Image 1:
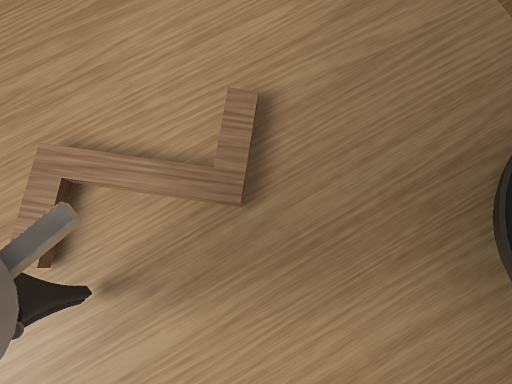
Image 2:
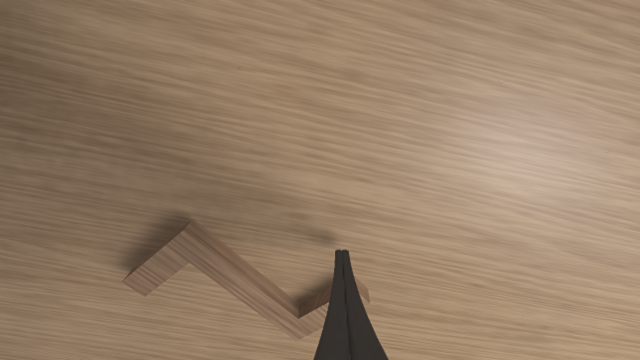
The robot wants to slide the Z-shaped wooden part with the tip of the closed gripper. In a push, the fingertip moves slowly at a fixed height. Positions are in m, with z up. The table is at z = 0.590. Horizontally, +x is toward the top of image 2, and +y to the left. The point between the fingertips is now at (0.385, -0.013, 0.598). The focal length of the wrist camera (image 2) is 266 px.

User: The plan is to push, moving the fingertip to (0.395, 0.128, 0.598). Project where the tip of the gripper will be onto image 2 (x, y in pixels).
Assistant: (130, 237)

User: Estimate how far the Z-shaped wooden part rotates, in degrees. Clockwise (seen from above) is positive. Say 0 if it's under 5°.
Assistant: -13
